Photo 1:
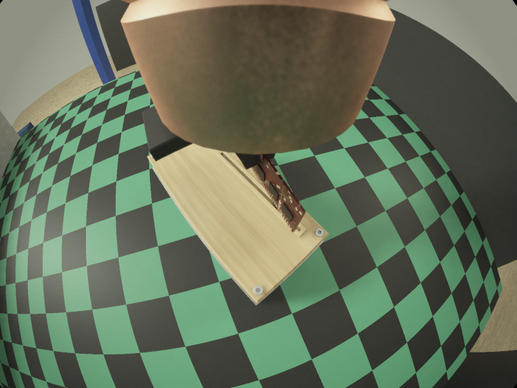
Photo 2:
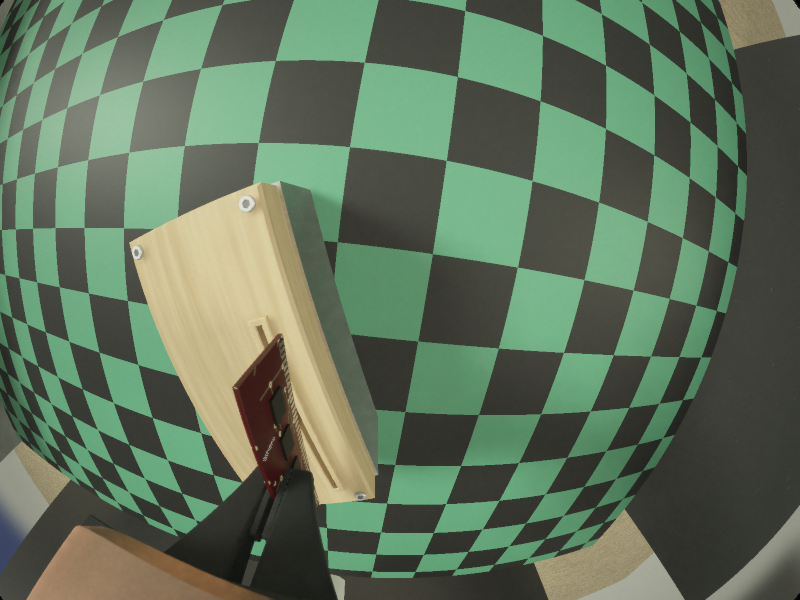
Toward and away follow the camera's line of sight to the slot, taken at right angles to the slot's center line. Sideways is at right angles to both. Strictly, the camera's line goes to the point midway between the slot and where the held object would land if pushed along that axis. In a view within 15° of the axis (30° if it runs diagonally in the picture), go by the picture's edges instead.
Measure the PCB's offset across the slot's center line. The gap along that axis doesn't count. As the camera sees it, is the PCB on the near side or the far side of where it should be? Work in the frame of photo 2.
the near side
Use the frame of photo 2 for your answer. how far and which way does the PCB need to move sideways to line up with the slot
1.5 mm left
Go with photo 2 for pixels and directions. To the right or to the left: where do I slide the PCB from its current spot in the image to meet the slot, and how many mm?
To the left, 1.5 mm
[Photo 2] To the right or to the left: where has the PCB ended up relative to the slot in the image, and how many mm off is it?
To the right, 1.5 mm
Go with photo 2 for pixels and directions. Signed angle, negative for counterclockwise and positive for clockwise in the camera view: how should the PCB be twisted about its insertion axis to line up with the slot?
-13°
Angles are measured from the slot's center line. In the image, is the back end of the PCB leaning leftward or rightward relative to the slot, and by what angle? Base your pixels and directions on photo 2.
Leftward, 3°
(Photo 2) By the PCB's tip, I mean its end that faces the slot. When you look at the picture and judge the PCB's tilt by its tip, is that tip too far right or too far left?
The tip is too far right.
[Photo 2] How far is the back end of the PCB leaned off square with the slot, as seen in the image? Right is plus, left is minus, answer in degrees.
-3°
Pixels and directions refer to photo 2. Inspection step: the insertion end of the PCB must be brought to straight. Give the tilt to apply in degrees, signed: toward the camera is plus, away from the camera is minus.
-2°
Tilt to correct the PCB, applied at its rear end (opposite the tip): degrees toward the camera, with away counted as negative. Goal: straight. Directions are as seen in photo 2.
2°
